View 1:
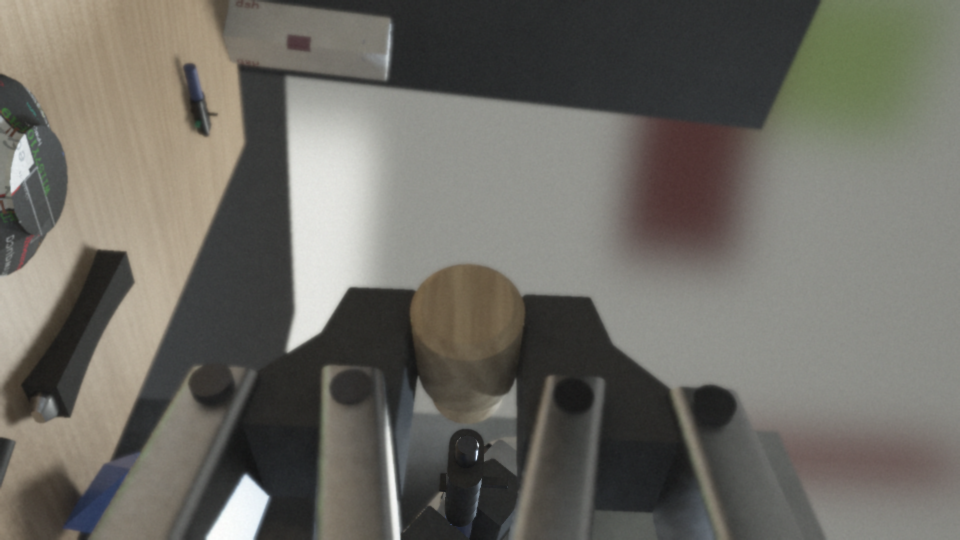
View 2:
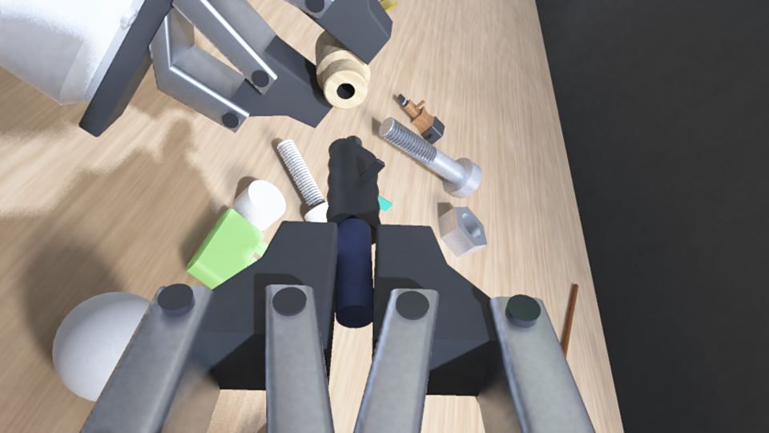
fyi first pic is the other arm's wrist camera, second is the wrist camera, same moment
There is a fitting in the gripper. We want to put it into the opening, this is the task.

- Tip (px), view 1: x=467, y=444
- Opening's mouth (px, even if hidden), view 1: x=467, y=390
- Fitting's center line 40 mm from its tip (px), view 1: x=458, y=521
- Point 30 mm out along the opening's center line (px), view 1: x=467, y=461
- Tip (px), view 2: x=352, y=141
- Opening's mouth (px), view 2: x=345, y=91
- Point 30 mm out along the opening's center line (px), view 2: x=355, y=165
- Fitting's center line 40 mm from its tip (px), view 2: x=354, y=282
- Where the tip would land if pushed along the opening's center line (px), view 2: x=345, y=90
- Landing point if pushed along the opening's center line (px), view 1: x=467, y=390

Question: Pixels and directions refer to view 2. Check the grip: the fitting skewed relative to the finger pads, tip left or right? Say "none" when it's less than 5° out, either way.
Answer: none

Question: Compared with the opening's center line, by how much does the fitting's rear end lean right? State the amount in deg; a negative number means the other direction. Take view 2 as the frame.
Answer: -4

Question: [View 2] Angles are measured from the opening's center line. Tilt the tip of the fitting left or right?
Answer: Left

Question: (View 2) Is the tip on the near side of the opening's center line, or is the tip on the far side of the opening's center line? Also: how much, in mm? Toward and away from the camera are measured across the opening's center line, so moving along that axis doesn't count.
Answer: Near side, 0.1 mm

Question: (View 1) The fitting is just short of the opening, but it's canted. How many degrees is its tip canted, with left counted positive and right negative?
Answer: -3°

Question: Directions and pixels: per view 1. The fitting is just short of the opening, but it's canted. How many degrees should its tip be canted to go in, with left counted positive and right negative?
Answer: +3°
